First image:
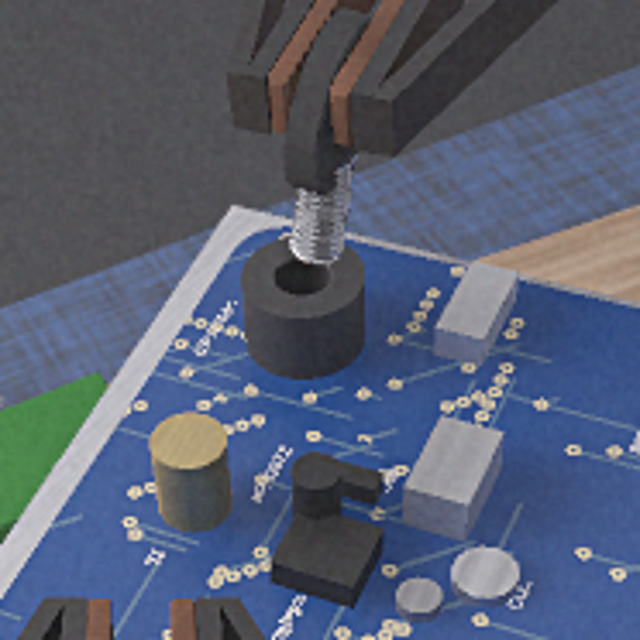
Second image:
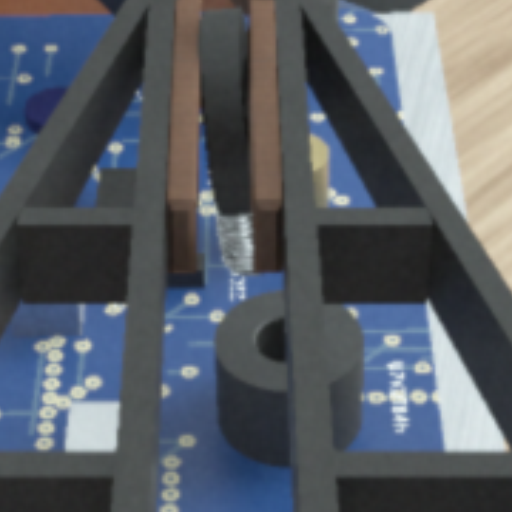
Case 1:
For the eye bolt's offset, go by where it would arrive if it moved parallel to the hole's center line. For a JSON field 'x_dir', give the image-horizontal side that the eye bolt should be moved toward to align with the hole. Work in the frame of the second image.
right

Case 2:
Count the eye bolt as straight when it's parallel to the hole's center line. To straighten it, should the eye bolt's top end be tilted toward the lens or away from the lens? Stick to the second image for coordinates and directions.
Away from the lens, 6.9 degrees.

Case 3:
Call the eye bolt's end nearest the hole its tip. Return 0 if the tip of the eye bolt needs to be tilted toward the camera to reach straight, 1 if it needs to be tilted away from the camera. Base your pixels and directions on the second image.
0

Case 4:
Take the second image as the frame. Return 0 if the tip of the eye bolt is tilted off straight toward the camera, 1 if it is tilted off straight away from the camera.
1

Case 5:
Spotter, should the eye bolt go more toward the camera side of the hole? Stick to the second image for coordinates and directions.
Yes

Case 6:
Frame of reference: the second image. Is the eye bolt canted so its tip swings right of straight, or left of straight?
Right
